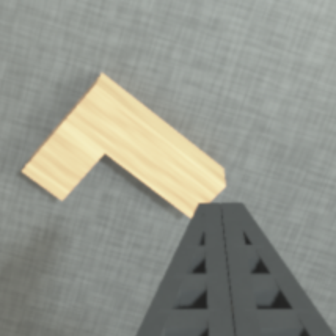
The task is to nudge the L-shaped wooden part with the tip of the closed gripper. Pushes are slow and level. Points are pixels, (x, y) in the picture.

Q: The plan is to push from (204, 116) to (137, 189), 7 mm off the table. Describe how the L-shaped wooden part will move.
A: It slides, and turns clockwise by about 45° (seen from above).
